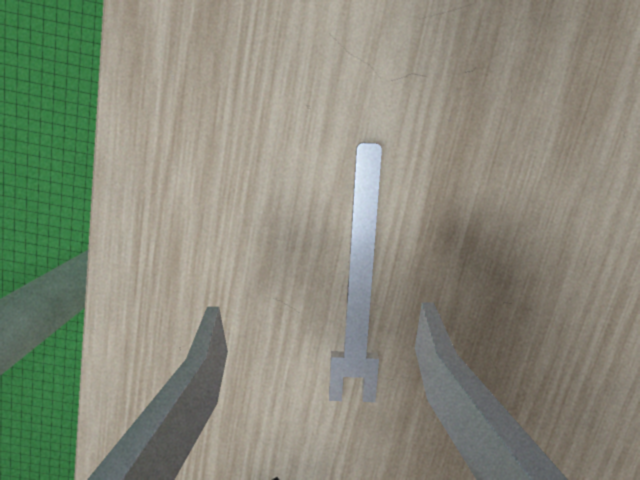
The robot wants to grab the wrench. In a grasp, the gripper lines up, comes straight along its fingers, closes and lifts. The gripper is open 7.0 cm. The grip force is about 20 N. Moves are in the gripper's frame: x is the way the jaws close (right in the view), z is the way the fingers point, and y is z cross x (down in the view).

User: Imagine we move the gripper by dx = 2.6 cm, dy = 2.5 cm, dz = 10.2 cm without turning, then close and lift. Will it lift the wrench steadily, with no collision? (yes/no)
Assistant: no

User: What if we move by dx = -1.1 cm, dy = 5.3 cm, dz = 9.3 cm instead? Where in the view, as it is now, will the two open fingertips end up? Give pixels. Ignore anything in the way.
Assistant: (243, 278) and (359, 276)

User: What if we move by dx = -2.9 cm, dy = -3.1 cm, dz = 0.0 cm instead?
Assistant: (120, 263) and (339, 258)
